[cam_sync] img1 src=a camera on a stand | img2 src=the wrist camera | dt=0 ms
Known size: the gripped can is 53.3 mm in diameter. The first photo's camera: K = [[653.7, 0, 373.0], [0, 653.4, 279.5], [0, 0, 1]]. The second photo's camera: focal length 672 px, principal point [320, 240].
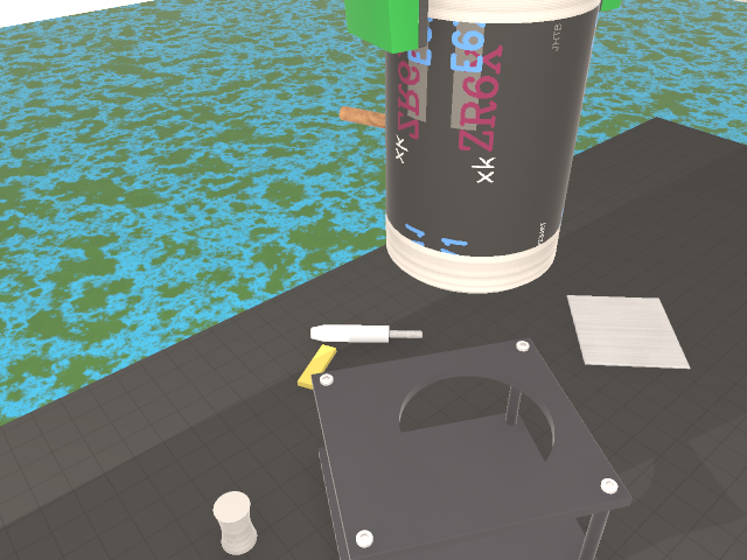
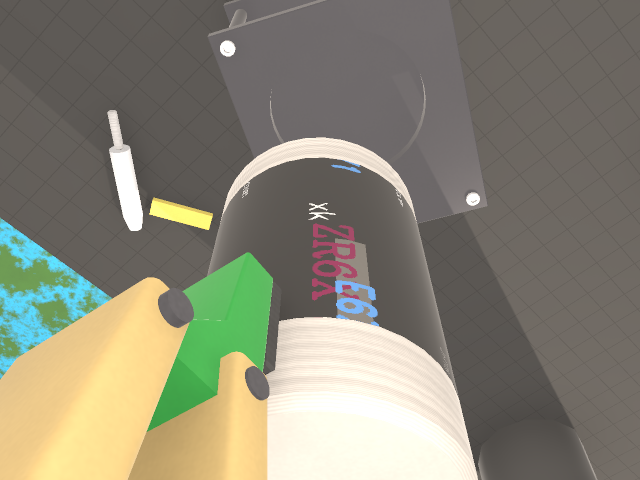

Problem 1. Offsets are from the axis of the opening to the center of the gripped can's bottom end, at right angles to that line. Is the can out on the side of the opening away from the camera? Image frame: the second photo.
Yes

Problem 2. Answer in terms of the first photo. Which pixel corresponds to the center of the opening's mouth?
[475, 421]

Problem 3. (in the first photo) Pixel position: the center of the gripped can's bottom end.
[469, 247]

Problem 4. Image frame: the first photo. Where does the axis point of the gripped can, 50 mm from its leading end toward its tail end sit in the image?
[482, 94]

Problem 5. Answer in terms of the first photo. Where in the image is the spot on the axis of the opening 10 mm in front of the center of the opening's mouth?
[478, 403]

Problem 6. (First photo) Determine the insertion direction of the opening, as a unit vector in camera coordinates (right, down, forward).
[0.02, 0.81, 0.59]

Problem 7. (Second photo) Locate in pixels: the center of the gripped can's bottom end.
[318, 222]

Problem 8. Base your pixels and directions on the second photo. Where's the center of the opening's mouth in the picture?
[347, 107]

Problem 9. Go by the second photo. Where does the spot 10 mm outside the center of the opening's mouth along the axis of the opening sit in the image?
[348, 118]

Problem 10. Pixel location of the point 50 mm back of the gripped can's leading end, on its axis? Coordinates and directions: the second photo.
[318, 338]

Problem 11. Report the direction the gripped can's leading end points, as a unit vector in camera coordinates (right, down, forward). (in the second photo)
[0.00, -0.53, 0.85]

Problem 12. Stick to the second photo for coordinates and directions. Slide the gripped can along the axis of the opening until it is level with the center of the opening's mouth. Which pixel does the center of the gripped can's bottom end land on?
[318, 125]

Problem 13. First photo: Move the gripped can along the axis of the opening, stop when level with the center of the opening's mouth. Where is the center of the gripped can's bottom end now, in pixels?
[456, 400]

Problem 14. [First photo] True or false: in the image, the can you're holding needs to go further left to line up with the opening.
False

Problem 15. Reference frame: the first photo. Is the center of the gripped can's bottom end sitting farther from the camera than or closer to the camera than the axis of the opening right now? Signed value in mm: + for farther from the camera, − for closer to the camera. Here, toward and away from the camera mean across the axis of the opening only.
9.6

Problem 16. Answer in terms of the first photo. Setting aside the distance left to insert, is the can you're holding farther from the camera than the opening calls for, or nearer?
Farther
